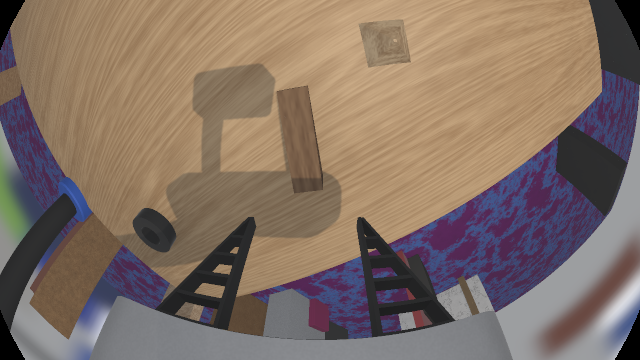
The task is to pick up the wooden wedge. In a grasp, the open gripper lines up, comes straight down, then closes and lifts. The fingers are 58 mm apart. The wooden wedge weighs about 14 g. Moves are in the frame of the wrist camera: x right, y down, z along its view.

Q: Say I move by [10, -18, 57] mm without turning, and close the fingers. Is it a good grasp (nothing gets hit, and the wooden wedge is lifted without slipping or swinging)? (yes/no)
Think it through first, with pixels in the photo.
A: Open fingertips: [286, 187] and [357, 186]
Their height above the table: 13 mm
Way in: clear.
The fingers overlap it by 9 mm from their tips.
They only catch its edge, so the first finger pushes it aside.
Answer: no
